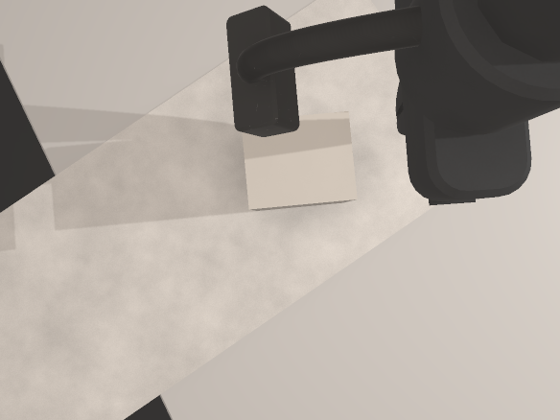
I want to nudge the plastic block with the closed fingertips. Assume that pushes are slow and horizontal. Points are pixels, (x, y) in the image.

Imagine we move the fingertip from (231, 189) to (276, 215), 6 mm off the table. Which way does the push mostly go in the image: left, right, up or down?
right

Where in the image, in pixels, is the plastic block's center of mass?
(297, 166)

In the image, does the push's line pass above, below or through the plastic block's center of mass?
Below it

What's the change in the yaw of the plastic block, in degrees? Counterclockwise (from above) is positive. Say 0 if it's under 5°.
20
